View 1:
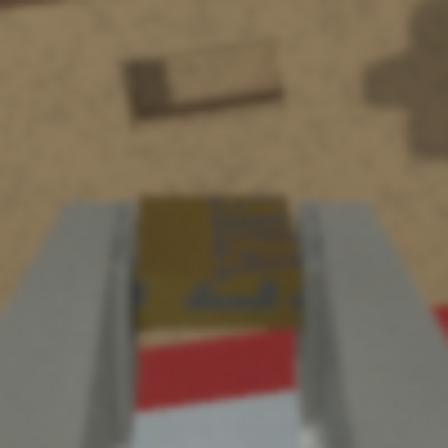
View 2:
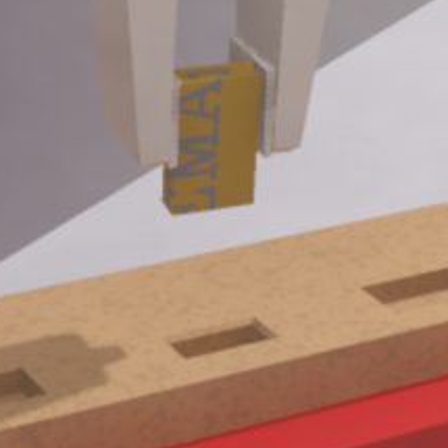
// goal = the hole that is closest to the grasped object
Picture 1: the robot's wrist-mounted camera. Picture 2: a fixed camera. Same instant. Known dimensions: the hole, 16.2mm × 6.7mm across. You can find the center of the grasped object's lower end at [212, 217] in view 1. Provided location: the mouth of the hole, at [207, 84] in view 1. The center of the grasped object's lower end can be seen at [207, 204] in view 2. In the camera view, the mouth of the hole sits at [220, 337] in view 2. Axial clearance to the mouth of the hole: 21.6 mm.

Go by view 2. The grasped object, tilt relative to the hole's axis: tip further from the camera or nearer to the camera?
Further
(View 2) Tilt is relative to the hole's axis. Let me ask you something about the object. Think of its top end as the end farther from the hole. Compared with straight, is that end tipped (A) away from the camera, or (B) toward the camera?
B
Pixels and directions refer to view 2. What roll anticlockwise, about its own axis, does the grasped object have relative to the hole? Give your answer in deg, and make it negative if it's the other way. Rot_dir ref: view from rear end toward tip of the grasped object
-9
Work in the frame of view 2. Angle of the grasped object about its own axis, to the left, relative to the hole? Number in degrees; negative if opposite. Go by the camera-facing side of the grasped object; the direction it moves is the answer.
9
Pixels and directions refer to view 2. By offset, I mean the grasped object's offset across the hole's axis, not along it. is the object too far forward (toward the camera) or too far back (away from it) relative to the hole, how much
too far back, 5.6 mm
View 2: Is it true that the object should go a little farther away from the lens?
No
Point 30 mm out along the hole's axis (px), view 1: [205, 189]
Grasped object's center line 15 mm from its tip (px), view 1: [216, 267]
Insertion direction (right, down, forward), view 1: [0.00, -0.24, 0.97]
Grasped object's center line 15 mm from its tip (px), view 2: [211, 123]
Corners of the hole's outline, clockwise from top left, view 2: [167, 339], [252, 319], [272, 336], [187, 356]
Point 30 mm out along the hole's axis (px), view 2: [227, 172]
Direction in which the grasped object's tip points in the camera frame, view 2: [-0.06, 0.87, 0.50]
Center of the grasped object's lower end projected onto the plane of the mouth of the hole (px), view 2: [203, 321]
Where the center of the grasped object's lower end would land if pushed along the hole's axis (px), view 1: [213, 139]
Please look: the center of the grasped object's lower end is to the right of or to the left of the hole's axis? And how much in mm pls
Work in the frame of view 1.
0.7 mm right
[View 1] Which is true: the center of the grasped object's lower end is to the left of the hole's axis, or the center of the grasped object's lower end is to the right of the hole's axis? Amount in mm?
0.7 mm right
